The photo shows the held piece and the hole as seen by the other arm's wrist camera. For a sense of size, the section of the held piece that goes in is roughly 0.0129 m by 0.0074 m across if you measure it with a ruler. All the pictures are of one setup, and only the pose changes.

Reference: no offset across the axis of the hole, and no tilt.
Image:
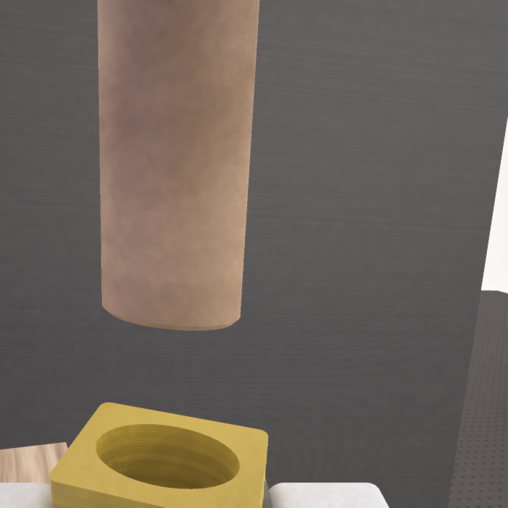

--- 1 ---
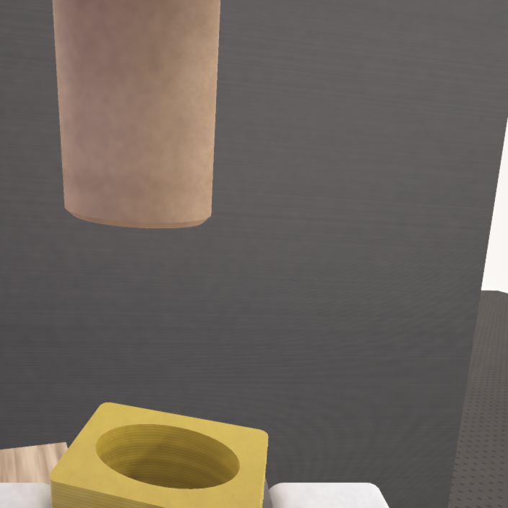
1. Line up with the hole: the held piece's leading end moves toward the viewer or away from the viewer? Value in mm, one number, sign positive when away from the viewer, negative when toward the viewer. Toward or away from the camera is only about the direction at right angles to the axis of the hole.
0.6
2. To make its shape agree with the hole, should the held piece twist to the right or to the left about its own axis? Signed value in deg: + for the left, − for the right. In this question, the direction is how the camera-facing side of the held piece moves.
0
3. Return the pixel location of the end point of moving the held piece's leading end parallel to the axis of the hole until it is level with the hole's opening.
(135, 456)
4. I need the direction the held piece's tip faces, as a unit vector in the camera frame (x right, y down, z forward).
[-0.01, 0.94, 0.33]

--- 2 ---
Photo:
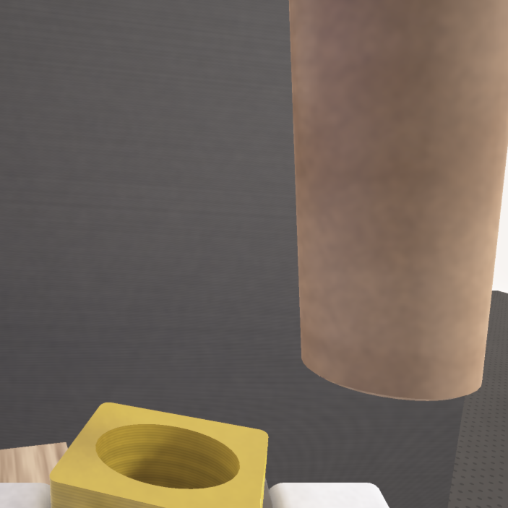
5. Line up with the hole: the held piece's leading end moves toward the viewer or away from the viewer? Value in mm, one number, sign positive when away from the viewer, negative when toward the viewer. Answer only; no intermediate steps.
2.3
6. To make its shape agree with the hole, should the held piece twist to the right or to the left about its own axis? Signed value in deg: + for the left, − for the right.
-12
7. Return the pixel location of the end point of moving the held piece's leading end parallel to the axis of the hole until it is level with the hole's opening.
(365, 506)
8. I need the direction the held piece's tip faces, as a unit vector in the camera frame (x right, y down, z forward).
[0.13, 0.94, 0.33]

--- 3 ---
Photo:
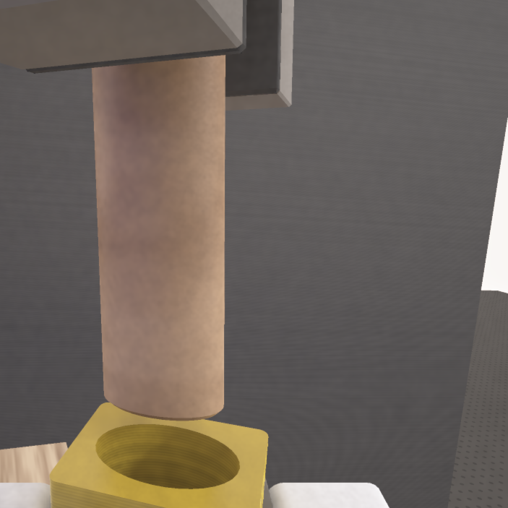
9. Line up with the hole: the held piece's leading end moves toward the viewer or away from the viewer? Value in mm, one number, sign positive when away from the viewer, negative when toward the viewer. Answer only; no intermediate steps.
-3.3
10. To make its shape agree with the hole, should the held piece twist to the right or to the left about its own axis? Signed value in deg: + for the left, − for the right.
-4
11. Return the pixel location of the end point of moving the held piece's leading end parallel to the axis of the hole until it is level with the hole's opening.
(161, 433)
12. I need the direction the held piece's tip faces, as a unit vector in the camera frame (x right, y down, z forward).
[0.02, 0.99, 0.16]

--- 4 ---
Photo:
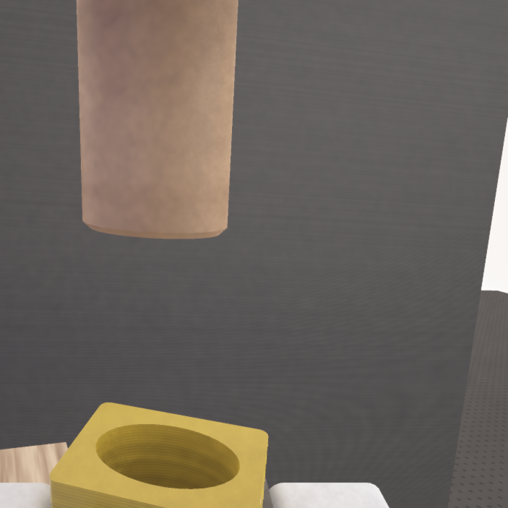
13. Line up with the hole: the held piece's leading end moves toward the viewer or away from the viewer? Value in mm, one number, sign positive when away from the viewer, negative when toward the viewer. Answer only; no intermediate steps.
0.0
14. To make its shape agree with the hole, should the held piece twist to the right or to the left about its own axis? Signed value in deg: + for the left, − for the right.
1
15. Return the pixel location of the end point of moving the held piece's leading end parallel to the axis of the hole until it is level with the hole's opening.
(150, 453)
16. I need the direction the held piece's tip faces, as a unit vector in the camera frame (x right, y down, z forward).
[-0.01, 0.97, 0.25]

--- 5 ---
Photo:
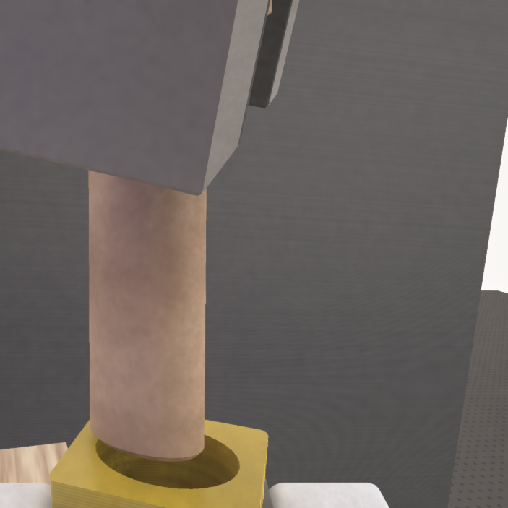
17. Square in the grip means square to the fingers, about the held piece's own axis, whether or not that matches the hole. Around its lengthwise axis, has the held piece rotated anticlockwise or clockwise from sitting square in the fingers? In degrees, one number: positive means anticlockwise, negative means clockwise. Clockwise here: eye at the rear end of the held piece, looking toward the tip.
-16
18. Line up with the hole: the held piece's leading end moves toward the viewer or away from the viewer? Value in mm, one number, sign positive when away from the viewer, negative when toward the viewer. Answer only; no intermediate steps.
-0.5
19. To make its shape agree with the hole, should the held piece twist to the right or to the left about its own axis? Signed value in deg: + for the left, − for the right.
-18
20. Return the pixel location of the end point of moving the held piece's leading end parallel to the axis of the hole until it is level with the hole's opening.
(144, 449)
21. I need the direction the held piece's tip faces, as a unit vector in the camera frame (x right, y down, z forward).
[0.00, 1.00, 0.06]

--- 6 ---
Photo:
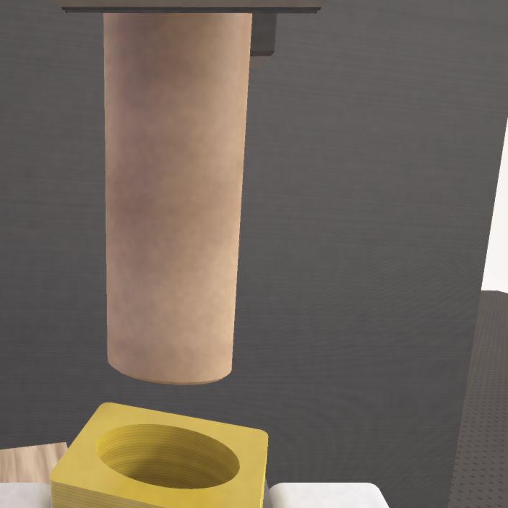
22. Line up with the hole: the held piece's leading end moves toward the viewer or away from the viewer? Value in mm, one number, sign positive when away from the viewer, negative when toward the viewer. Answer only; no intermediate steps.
-4.1
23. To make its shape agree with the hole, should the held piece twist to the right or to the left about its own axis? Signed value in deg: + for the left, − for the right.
5
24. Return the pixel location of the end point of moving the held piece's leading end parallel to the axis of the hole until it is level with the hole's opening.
(167, 428)
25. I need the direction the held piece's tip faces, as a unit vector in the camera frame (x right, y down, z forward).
[-0.02, 0.97, 0.25]

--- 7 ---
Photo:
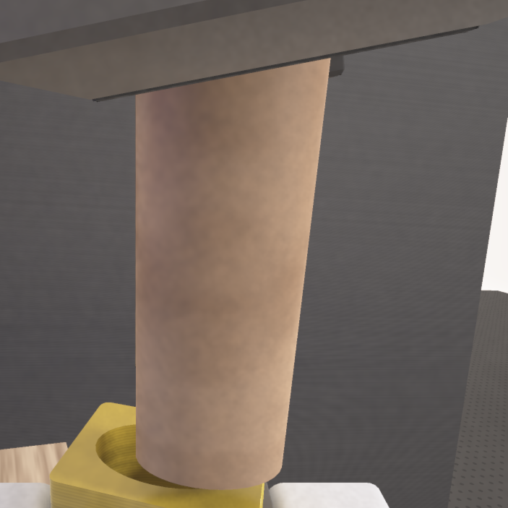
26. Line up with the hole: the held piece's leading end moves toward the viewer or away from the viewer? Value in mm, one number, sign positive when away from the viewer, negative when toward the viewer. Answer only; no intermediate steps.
4.2
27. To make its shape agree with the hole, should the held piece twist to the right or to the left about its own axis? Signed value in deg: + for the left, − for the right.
12
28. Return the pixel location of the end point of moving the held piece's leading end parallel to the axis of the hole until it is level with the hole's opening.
(206, 486)
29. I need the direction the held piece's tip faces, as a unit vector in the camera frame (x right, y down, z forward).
[-0.02, 0.95, 0.32]
